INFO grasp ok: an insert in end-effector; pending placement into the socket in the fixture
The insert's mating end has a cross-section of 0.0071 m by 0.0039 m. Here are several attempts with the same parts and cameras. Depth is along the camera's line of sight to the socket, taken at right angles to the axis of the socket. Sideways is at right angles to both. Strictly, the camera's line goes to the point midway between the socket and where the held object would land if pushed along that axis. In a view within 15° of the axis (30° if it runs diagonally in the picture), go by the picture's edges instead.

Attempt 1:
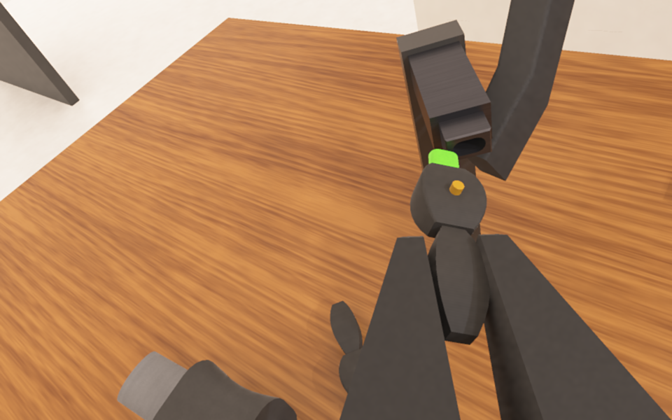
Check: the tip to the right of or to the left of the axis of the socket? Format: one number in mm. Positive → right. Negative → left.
-6
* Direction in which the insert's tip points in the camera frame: [0.09, -0.74, 0.66]

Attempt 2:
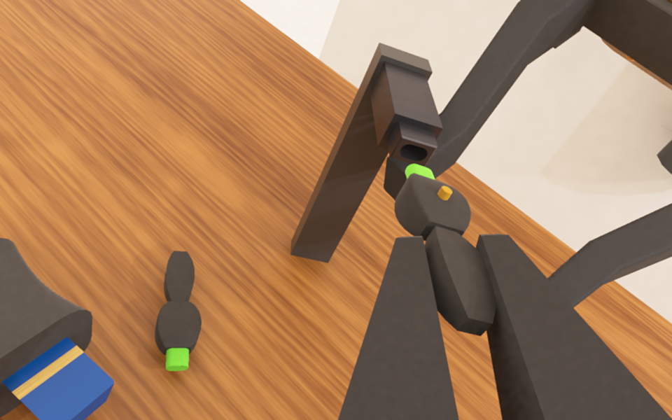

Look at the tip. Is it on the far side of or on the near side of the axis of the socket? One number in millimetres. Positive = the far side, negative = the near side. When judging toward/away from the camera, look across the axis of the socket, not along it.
-4
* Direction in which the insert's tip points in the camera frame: [-0.06, -0.61, 0.79]

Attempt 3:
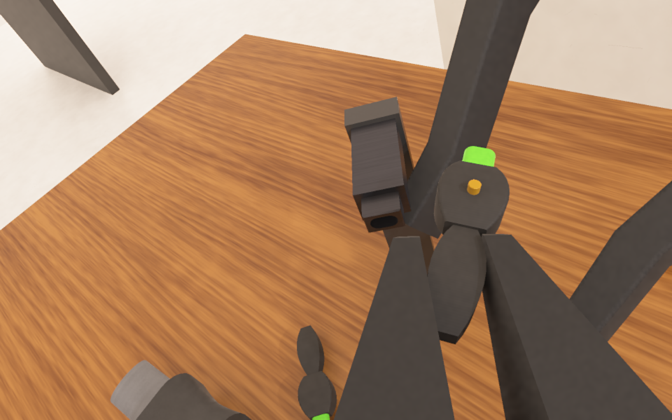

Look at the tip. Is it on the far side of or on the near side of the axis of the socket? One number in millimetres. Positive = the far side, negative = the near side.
-21

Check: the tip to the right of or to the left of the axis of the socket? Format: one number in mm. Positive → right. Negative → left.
27
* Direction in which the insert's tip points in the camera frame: [0.31, -0.75, 0.58]

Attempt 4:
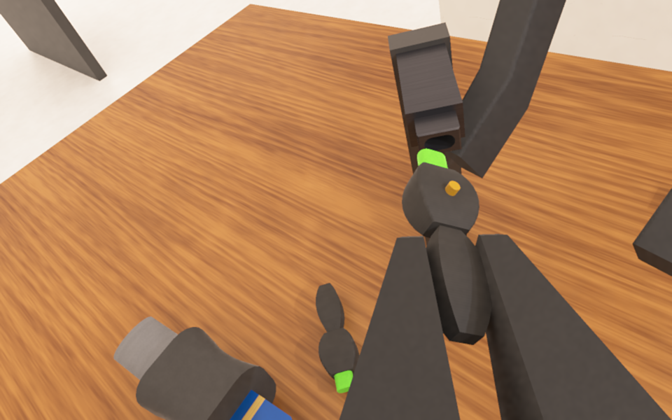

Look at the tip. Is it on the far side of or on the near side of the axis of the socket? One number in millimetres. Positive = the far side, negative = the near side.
-4

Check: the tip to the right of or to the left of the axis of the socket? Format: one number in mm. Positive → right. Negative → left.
-3
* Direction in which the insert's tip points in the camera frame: [0.00, -0.74, 0.67]

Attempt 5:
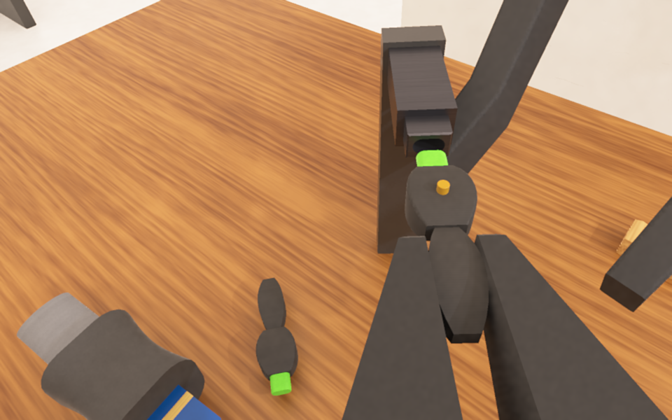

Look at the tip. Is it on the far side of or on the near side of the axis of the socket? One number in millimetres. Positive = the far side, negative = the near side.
0

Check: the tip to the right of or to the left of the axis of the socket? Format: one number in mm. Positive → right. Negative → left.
0
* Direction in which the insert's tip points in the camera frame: [0.00, -0.74, 0.67]

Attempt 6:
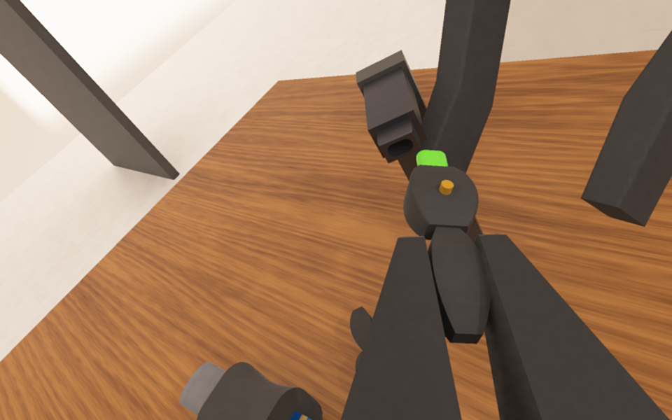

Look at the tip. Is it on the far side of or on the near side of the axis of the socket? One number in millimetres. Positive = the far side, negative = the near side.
-10

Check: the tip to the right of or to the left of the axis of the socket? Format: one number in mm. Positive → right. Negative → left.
7
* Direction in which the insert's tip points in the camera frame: [0.00, -0.74, 0.67]

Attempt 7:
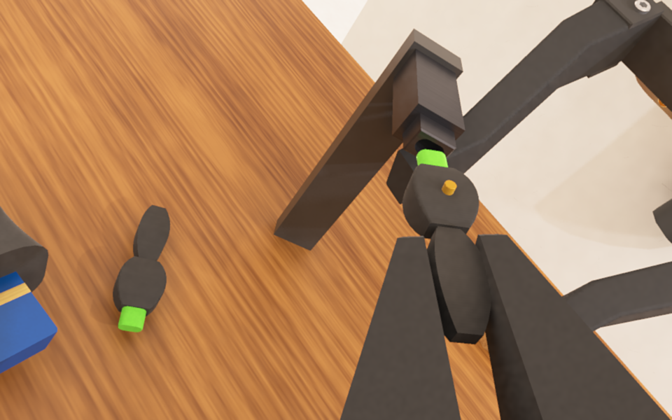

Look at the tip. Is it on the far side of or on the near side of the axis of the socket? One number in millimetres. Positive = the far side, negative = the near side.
-2

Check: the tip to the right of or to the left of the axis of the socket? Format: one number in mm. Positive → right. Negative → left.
0
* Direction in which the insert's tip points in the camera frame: [0.00, -0.74, 0.67]

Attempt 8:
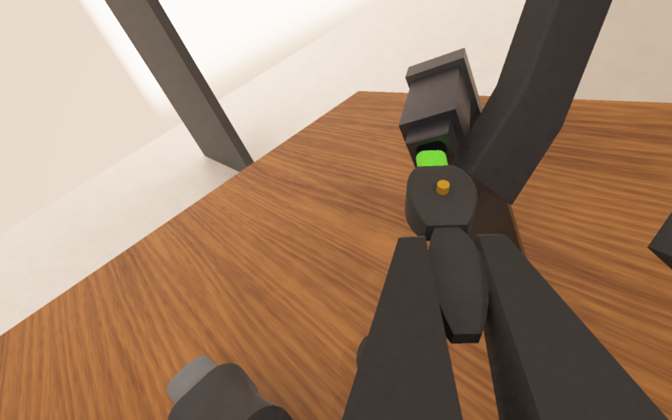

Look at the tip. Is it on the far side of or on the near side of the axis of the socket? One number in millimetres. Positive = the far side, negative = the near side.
0

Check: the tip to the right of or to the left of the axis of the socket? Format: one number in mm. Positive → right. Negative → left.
0
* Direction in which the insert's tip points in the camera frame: [0.00, -0.74, 0.67]
